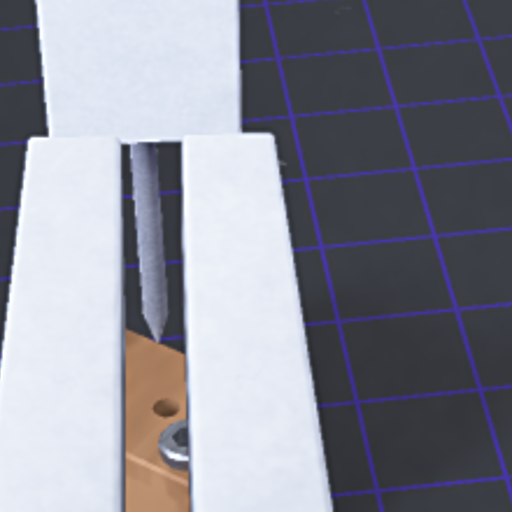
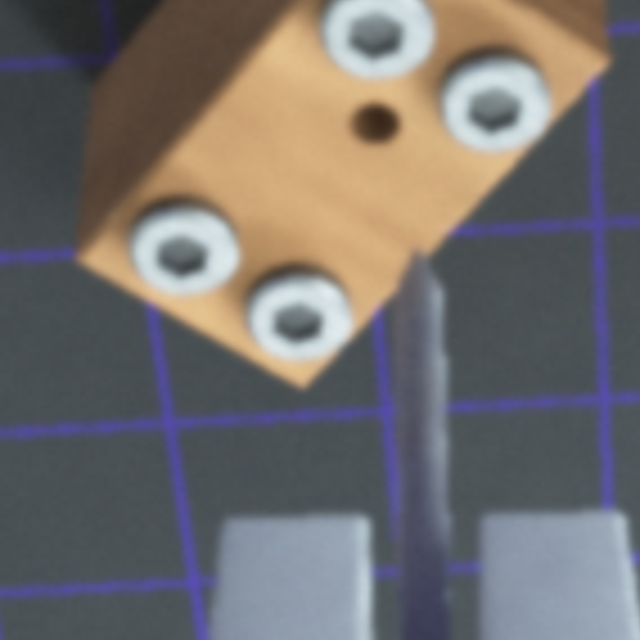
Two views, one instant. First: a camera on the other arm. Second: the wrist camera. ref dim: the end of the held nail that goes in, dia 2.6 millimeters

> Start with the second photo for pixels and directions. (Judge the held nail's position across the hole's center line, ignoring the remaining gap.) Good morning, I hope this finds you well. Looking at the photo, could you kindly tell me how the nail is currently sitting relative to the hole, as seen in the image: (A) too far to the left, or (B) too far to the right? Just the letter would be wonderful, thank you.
B
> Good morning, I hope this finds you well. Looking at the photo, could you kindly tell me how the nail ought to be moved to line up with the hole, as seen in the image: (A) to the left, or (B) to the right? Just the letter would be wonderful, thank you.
A
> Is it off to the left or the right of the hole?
right
